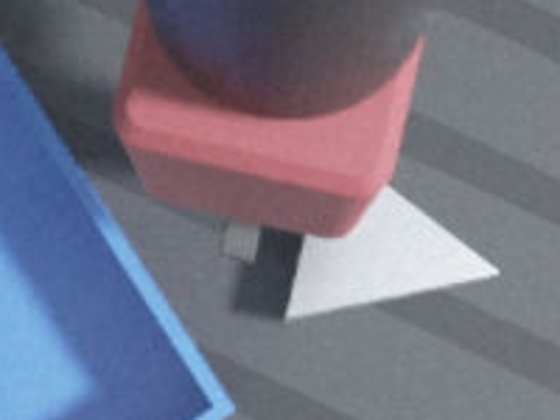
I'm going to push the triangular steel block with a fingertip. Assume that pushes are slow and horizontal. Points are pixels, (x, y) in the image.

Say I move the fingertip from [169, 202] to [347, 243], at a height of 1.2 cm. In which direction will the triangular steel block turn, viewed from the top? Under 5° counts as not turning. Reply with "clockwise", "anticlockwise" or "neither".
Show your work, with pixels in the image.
In the image, it goes mostly right.
The center of mass is at [367, 247].
The push's line passes through the center of mass.
Pushing right, through the center of mass, slides it with almost no turn.
Answer: neither
